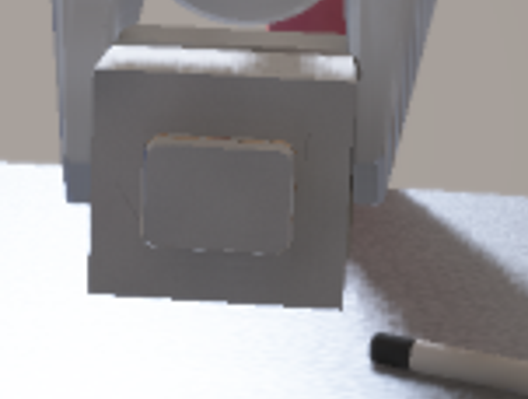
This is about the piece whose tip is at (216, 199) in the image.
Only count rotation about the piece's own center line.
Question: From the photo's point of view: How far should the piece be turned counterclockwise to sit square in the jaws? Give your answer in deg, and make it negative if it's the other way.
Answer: 3
